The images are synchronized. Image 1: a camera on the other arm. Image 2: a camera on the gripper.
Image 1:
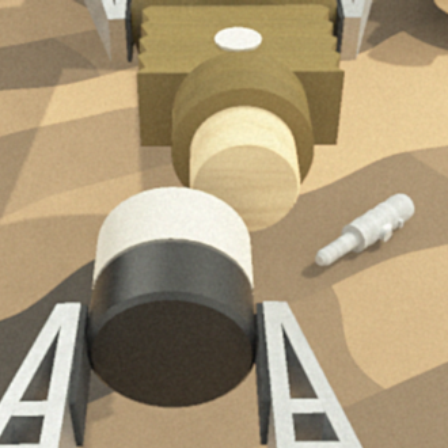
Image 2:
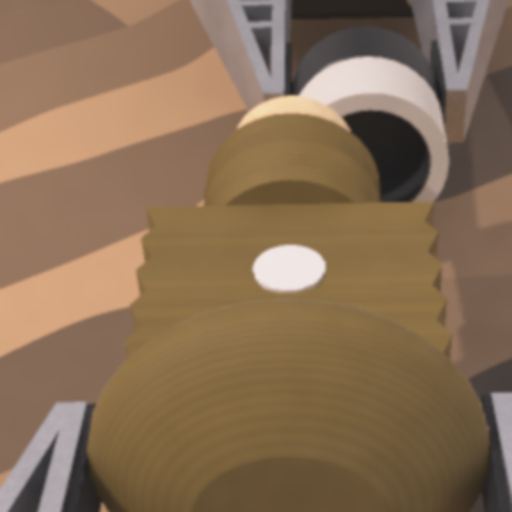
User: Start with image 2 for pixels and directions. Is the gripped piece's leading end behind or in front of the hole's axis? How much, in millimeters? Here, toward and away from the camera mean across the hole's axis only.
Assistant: In front, 7.6 mm

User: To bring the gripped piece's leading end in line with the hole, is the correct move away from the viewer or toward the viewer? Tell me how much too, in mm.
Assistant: Away, 7.6 mm

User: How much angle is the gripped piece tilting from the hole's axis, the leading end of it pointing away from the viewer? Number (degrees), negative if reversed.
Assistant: -2.5

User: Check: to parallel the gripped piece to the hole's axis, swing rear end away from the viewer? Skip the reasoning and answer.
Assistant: No
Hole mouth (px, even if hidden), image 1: (174, 249)
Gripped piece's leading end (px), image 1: (245, 190)
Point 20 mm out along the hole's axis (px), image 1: (175, 178)
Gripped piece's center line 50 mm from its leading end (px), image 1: (235, 53)
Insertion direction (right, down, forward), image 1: [0.01, 0.71, -0.70]
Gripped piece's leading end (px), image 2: (293, 147)
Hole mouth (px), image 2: (369, 165)
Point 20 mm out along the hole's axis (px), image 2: (375, 234)
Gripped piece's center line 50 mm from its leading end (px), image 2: (291, 365)
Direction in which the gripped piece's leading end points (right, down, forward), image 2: [-0.03, -0.70, 0.71]
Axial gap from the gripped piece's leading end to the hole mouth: 6.5 mm
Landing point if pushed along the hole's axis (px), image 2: (293, 126)
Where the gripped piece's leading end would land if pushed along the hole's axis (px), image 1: (246, 214)

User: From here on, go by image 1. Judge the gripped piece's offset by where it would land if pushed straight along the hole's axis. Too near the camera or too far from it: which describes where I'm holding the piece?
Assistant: Too near the camera.

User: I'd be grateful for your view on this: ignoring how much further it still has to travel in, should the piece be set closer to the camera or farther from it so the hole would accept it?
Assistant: farther
